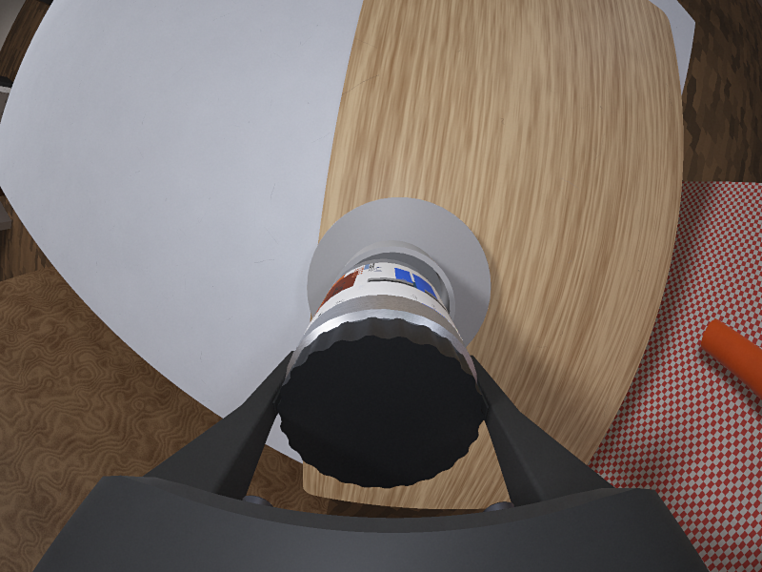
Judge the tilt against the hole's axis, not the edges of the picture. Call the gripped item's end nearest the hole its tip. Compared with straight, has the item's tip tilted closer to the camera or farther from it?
Closer to the camera.

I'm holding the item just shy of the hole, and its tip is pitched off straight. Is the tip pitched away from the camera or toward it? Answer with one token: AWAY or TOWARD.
TOWARD

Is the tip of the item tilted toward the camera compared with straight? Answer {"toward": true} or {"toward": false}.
{"toward": true}

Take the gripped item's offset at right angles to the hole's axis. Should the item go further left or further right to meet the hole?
right

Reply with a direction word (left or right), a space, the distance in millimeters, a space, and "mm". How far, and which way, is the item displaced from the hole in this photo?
left 5.1 mm

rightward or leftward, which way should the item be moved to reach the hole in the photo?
rightward

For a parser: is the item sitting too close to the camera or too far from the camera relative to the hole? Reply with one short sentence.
It is too close to the camera.

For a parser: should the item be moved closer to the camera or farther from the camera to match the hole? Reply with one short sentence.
It should be moved farther from the camera.
